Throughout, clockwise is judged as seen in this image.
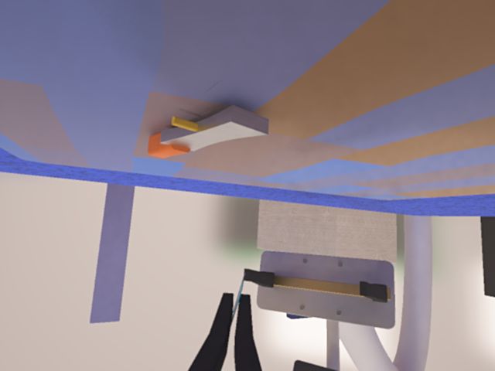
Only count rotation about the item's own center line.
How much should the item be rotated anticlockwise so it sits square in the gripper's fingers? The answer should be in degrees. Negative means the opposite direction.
14
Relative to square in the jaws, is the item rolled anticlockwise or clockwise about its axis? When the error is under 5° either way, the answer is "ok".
clockwise
